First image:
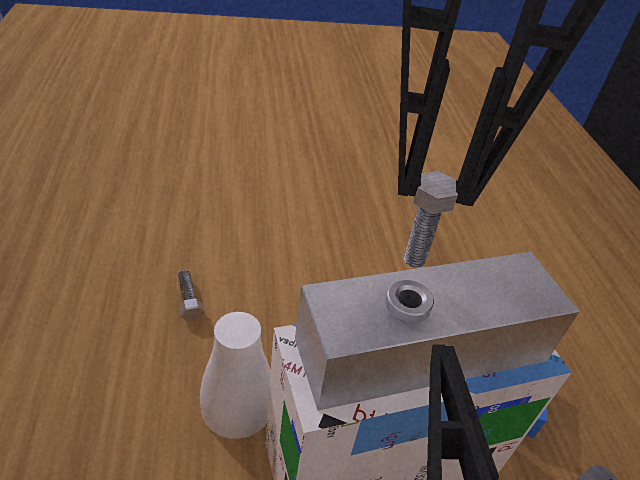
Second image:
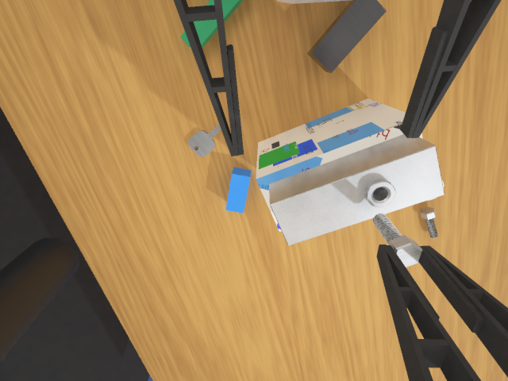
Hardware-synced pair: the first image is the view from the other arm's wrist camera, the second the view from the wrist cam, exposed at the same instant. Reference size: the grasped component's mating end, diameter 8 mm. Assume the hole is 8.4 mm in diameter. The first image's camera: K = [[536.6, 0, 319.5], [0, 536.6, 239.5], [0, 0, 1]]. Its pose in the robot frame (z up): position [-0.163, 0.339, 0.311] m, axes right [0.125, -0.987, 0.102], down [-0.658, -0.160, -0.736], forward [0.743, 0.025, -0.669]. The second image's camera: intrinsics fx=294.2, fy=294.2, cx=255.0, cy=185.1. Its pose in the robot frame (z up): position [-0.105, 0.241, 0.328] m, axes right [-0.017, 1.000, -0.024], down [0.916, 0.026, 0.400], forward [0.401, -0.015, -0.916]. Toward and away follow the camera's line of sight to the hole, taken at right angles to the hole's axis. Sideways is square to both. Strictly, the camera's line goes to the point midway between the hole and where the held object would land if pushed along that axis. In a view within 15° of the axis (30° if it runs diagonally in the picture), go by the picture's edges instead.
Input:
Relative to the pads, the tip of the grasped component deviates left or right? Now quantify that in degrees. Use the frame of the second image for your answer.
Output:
0 degrees
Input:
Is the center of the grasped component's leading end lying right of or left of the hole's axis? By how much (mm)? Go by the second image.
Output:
left, 8.8 mm
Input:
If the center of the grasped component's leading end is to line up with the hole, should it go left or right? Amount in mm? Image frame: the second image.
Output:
right, 8.8 mm
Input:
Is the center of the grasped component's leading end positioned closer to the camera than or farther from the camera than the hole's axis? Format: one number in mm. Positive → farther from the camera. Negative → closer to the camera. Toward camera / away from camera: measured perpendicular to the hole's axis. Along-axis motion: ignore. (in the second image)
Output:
9.5
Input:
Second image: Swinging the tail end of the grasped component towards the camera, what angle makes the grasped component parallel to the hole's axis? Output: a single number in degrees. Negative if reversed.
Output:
-1
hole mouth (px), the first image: (410, 296)
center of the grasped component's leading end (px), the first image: (414, 260)
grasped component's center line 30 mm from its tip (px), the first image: (434, 194)
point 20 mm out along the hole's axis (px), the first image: (424, 254)
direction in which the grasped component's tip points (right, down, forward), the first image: [-0.09, 0.72, 0.68]
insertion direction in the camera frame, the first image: [-0.10, 0.74, 0.67]
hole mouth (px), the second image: (381, 195)
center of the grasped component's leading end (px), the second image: (379, 219)
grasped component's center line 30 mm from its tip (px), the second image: (403, 250)
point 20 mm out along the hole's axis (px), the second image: (395, 212)
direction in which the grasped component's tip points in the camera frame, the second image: [0.02, -0.38, 0.92]
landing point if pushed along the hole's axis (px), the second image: (376, 215)
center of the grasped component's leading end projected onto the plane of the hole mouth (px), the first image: (411, 270)
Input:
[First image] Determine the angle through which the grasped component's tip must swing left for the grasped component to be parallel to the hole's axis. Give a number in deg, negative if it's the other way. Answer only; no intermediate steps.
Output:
0
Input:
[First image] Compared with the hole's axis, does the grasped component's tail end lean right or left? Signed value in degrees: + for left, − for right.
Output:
0
